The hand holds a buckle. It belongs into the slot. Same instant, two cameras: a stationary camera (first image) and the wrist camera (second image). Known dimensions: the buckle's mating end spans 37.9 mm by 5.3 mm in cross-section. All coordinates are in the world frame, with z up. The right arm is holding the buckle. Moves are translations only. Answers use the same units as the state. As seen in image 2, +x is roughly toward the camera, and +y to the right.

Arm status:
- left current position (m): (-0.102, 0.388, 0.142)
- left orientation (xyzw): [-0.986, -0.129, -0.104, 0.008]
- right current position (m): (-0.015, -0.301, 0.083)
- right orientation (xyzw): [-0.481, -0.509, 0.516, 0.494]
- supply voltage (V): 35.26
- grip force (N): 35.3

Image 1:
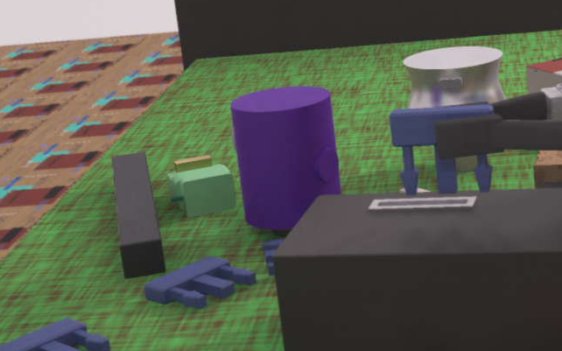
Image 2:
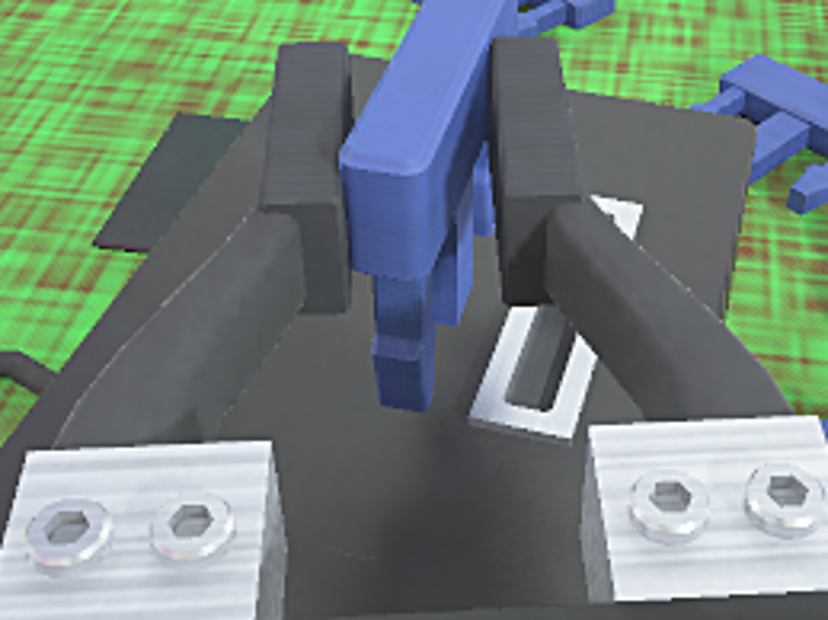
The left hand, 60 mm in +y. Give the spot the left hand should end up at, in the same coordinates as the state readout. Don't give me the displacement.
(-0.102, 0.448, 0.142)
